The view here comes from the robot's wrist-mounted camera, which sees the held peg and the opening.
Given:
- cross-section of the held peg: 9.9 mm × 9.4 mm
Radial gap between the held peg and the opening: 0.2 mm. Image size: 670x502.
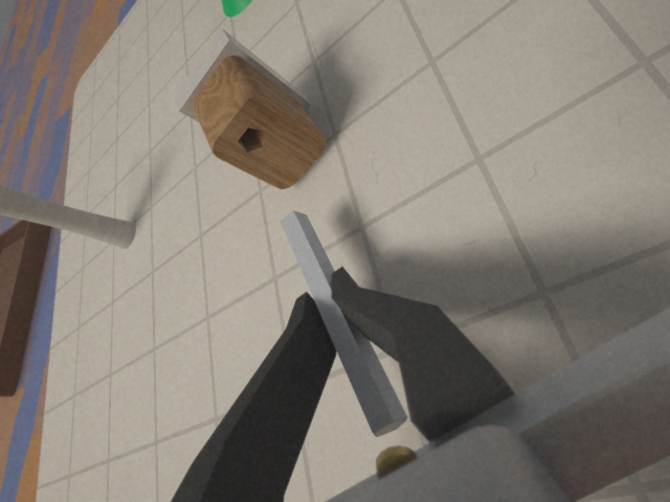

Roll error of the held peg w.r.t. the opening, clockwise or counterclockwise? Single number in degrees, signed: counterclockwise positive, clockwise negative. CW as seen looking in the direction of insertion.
-11
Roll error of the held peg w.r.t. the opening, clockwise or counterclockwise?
clockwise
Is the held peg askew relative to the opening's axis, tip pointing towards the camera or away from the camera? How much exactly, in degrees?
away, 1°
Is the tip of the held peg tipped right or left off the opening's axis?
right
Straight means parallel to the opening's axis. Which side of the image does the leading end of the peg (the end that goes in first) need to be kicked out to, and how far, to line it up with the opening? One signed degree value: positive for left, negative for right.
3°
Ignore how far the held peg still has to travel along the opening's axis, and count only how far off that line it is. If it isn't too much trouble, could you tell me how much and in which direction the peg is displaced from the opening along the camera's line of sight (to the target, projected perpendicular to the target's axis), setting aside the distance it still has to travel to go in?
16.2 mm away from the camera
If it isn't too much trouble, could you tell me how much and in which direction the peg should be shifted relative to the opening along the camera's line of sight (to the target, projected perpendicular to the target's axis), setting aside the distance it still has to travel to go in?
16.2 mm toward the camera
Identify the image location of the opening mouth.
(252, 140)
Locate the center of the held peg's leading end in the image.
(292, 220)
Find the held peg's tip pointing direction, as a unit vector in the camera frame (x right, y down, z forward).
[-0.37, -0.73, 0.57]
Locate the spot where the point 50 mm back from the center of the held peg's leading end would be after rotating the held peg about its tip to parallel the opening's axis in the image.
(356, 337)
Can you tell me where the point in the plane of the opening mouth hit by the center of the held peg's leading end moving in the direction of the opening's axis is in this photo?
(266, 171)
